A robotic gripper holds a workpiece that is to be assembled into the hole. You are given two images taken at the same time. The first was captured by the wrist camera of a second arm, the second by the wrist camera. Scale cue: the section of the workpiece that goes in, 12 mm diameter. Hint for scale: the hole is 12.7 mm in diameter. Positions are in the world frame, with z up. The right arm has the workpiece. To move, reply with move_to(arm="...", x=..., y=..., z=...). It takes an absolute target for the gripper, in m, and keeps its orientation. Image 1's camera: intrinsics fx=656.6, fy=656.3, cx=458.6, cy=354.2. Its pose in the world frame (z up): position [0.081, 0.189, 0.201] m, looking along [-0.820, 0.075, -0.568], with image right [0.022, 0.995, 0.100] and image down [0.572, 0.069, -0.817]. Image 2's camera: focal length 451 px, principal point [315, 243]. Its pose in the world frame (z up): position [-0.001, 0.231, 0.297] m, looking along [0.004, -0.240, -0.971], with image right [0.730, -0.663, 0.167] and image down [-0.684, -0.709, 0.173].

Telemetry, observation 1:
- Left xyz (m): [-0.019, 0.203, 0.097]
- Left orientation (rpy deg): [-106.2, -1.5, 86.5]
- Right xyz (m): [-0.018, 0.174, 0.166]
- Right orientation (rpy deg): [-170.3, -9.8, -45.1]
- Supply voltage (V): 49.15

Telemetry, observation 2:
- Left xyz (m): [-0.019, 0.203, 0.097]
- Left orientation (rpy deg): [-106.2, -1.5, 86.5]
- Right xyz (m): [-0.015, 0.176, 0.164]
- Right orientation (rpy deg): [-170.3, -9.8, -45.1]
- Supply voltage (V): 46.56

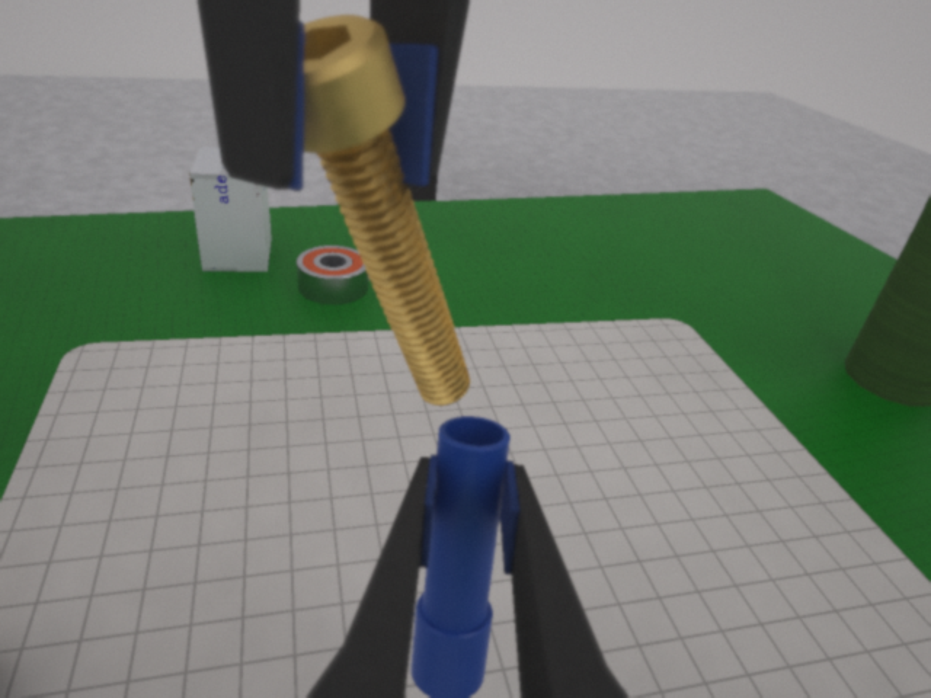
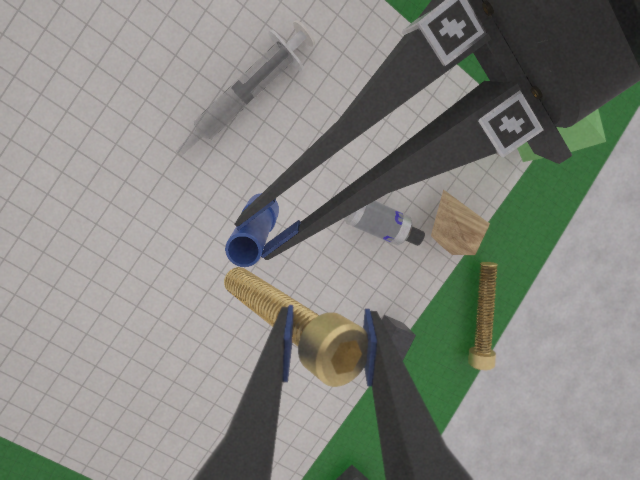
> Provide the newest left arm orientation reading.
[-106.2, -1.5, 86.5]
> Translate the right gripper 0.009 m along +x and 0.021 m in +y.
move_to(arm="right", x=-0.006, y=0.197, z=0.164)
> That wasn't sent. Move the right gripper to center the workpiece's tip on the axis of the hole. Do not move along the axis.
move_to(arm="right", x=-0.006, y=0.183, z=0.166)
